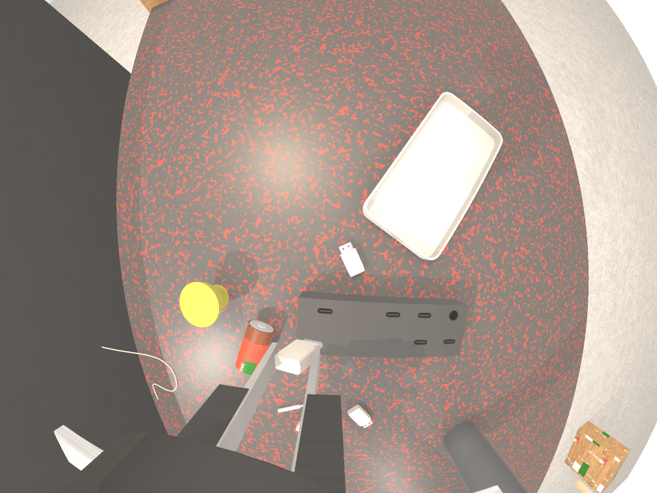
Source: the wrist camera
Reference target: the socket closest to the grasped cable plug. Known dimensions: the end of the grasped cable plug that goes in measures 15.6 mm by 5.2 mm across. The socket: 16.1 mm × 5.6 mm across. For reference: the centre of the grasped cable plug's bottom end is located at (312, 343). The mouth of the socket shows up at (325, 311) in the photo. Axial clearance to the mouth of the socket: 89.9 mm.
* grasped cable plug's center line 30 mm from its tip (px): (292, 360)
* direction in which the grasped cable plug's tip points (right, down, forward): [0.37, -0.04, 0.93]
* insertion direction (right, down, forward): [0.01, 0.00, 1.00]
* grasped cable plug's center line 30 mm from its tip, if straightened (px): (309, 360)
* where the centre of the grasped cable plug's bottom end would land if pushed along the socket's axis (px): (318, 312)
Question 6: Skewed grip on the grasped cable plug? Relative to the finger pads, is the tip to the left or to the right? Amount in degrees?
right, 21°
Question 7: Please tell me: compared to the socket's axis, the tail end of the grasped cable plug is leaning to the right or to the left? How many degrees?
left, 21°
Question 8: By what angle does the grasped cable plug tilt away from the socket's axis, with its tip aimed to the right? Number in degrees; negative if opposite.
21
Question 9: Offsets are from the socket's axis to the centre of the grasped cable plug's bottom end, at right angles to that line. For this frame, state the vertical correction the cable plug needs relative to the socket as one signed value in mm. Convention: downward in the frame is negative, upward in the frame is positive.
+1.8 mm
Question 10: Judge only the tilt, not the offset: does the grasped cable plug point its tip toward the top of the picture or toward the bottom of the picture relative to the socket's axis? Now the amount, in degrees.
up, 2°
